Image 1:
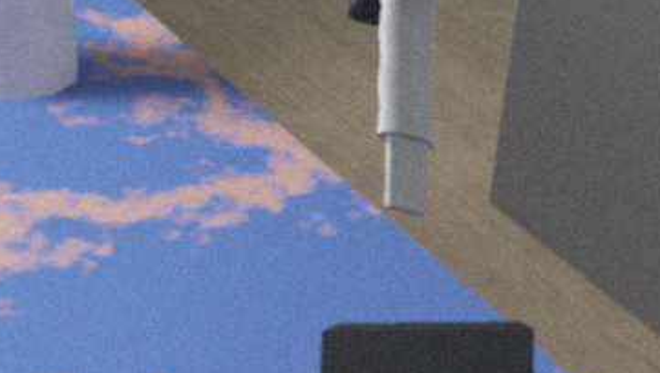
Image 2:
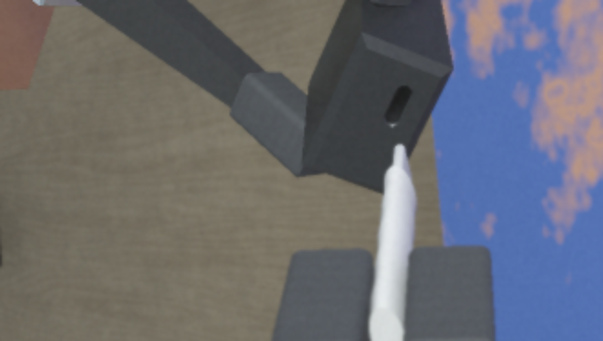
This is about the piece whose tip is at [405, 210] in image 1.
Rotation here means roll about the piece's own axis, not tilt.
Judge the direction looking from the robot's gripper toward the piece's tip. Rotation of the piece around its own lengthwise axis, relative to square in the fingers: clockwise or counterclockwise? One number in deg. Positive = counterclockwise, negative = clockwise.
9
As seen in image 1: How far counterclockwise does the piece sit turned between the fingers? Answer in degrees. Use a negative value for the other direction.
-9
